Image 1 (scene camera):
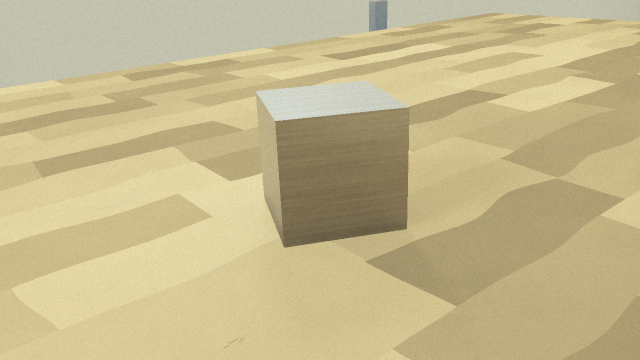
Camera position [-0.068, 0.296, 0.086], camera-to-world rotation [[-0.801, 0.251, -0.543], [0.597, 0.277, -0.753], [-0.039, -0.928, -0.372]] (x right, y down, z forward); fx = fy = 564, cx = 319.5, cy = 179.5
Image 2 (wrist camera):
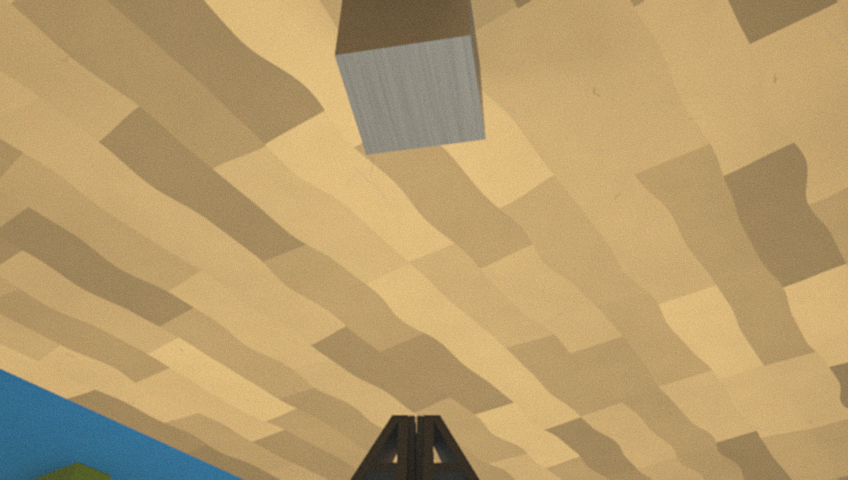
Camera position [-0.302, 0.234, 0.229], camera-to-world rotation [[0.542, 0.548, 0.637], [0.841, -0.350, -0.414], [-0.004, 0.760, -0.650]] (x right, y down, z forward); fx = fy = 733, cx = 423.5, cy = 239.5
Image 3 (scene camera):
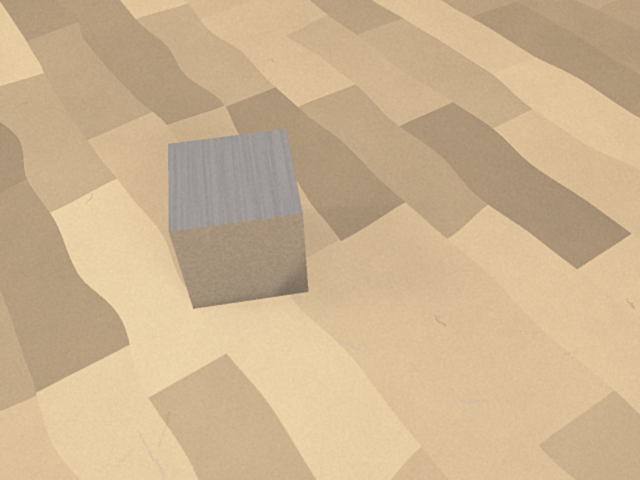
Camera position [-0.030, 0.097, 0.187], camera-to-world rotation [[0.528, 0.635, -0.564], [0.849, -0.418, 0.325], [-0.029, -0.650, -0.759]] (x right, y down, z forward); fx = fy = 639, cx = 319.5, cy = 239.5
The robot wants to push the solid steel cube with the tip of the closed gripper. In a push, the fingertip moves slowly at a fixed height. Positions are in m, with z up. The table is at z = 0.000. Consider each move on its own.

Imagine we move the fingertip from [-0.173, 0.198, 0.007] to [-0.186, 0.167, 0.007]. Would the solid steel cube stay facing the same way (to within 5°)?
No.

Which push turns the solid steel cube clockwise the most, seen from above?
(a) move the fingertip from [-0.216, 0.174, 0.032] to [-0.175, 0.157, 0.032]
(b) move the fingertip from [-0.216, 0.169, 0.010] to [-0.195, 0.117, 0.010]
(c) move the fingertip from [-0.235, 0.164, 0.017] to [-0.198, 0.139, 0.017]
(a)

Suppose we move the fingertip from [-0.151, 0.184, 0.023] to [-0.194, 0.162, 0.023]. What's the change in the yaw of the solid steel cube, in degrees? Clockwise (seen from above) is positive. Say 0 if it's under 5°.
-23
